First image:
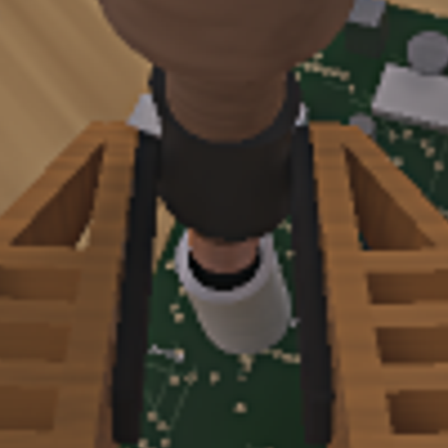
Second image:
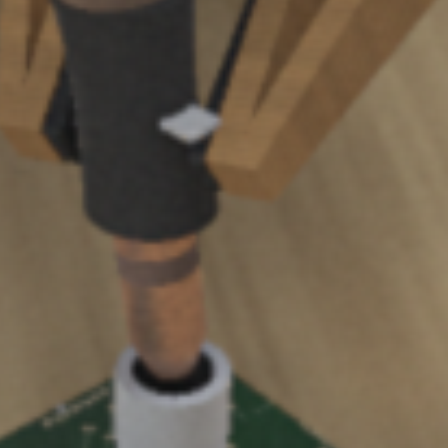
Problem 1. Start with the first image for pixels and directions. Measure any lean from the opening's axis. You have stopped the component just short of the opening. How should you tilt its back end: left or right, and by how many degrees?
Left, 8°
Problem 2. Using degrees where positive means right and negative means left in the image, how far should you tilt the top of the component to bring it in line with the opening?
-8°
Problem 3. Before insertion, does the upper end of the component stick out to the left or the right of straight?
right
